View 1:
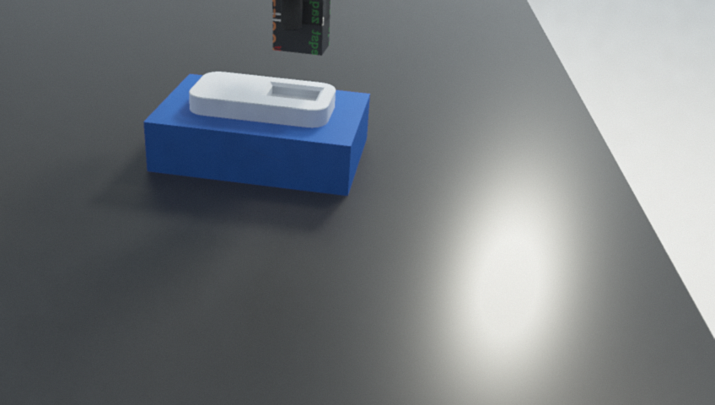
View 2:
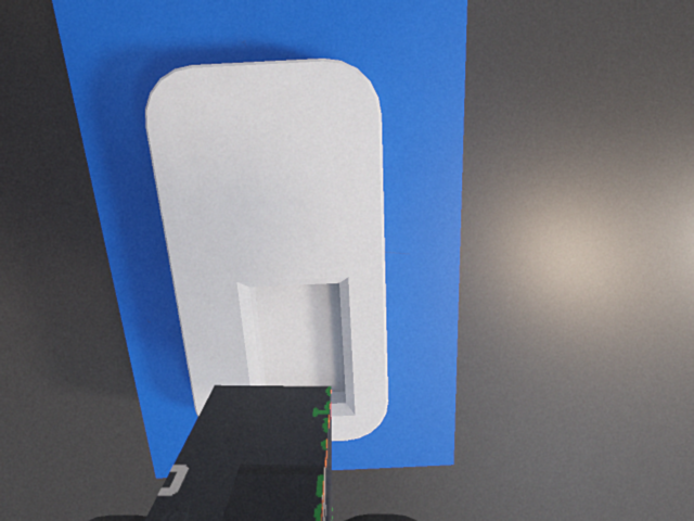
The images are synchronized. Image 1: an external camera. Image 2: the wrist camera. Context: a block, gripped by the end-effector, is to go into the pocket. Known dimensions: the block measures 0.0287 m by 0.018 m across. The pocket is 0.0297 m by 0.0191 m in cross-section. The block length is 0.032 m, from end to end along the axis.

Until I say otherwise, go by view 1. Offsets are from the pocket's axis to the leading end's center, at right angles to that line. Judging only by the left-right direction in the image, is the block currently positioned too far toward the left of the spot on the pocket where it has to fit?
No
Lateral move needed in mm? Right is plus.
-4.2 mm
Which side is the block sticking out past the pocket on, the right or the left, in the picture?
right
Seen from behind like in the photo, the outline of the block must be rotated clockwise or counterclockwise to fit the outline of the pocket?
counterclockwise
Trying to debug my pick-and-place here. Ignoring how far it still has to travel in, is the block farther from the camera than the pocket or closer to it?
Closer
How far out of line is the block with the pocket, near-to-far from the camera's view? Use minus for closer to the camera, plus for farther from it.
-2.4 mm
